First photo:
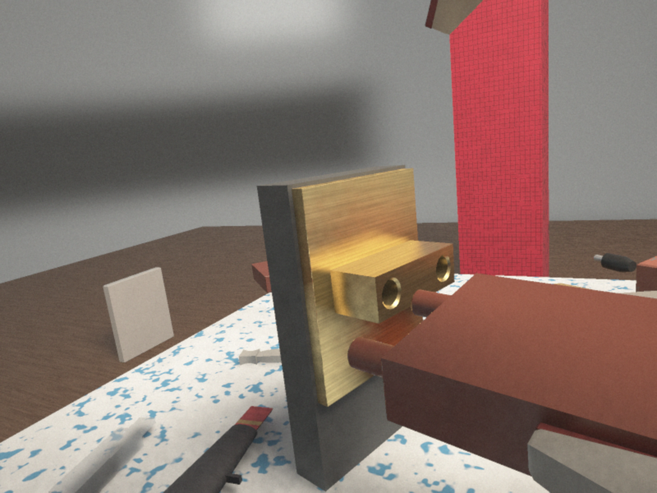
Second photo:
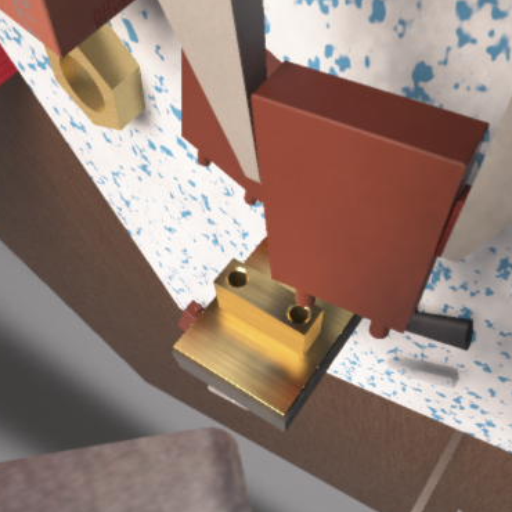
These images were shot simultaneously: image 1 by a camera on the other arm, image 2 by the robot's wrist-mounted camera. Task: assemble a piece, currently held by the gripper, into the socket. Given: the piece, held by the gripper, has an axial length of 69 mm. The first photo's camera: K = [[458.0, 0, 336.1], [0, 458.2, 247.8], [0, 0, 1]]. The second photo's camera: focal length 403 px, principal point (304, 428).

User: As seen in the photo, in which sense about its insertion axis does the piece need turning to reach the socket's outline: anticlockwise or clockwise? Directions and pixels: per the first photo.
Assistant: clockwise
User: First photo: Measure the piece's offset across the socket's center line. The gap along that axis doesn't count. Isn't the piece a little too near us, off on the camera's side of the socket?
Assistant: Yes
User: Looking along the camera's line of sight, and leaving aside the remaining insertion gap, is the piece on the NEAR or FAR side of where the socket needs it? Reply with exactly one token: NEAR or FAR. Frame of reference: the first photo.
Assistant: NEAR
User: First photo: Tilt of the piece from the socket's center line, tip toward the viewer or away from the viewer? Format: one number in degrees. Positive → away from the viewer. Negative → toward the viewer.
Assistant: -6
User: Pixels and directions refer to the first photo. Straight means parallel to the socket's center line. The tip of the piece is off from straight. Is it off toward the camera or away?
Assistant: toward
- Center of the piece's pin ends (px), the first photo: (388, 324)
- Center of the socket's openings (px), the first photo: (419, 279)
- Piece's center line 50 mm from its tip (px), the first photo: (609, 377)
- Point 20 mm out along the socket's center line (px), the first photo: (476, 288)
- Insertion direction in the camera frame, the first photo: [-0.72, -0.08, 0.69]
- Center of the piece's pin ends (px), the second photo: (341, 315)
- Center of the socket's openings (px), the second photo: (267, 295)
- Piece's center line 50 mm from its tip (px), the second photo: (357, 190)
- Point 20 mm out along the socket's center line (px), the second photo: (265, 261)
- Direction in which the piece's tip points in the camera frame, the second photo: [0.01, 0.37, 0.93]
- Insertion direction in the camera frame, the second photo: [-0.05, 0.29, 0.96]
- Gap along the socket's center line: 11.7 mm
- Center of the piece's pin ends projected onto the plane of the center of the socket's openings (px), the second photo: (337, 332)
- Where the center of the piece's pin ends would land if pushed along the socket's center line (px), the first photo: (354, 316)
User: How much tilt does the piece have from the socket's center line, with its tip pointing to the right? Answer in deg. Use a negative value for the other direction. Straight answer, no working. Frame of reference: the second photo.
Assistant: +3
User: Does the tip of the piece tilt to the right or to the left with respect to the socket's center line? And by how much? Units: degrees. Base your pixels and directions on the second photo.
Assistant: Right, 3 deg
